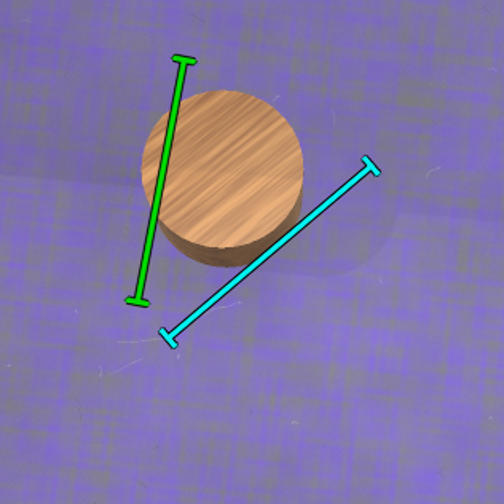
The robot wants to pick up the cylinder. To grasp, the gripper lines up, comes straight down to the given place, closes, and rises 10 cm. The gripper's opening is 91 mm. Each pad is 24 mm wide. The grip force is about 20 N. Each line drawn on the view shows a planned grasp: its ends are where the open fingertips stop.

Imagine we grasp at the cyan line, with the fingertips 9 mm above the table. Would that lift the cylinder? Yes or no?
No
